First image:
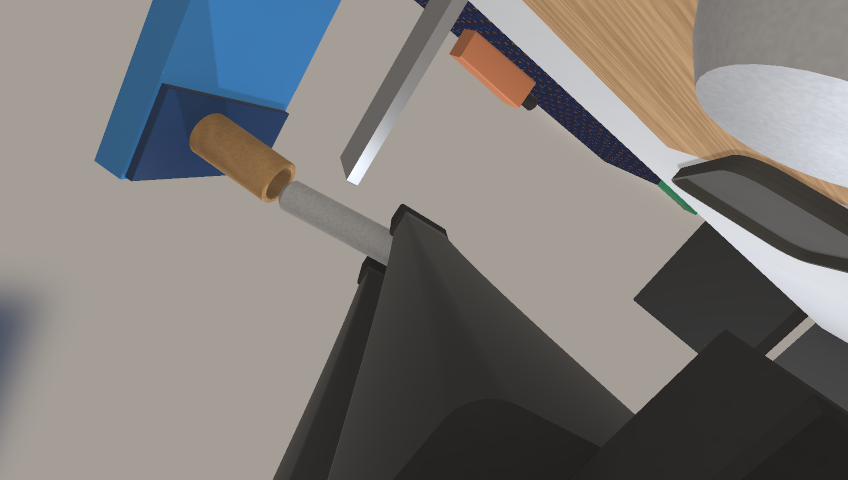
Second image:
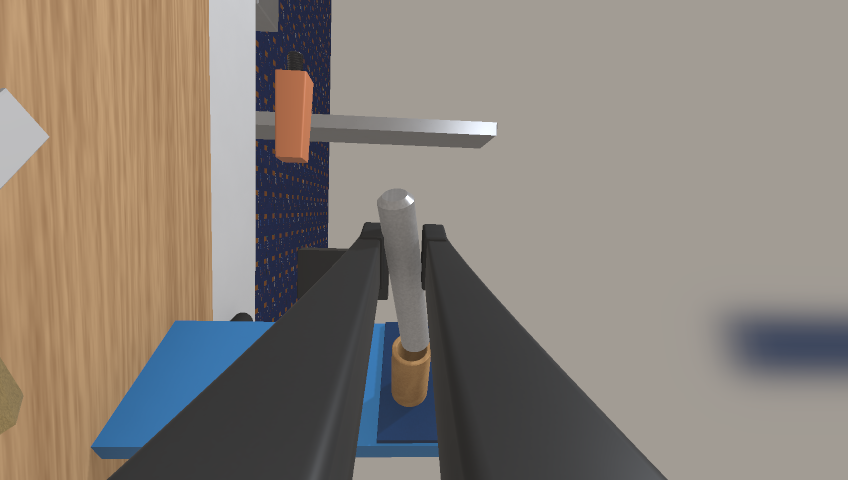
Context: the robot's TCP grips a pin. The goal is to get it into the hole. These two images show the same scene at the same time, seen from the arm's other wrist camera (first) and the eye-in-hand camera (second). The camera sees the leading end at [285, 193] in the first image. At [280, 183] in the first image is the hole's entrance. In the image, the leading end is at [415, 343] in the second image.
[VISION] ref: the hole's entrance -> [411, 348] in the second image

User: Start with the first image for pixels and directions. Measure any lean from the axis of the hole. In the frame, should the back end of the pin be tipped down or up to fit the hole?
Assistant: down
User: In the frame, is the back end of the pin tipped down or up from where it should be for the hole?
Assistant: up
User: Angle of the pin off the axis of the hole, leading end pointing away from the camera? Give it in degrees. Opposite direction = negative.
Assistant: 3.0
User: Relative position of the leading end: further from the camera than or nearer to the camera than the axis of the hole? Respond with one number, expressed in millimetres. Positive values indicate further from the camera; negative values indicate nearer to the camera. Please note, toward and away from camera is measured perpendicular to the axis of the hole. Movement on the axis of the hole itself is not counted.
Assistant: 0.4
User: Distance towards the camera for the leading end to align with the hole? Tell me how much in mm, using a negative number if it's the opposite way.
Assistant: 0.4
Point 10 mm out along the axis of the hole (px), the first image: [301, 198]
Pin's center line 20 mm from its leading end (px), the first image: [331, 217]
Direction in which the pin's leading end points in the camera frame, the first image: [-0.88, -0.46, 0.07]
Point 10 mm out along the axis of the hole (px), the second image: [412, 333]
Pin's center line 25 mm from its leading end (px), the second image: [410, 304]
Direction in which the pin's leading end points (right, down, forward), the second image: [0.07, 0.81, 0.58]
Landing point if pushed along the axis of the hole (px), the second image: [415, 348]
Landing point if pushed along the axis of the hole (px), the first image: [277, 187]
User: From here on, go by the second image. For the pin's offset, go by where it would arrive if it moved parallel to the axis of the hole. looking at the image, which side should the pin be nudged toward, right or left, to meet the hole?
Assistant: left
